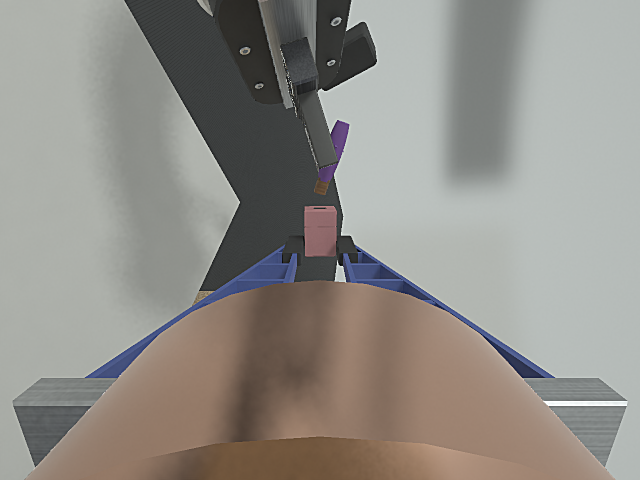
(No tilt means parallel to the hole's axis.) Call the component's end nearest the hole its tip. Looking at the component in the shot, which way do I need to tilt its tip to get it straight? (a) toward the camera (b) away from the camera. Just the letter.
a
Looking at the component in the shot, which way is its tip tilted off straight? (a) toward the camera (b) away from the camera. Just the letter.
b
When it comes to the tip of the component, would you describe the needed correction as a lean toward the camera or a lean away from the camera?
Toward
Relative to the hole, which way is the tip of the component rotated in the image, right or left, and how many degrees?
Left, 17.8 degrees
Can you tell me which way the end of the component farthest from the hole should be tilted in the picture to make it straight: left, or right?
Left
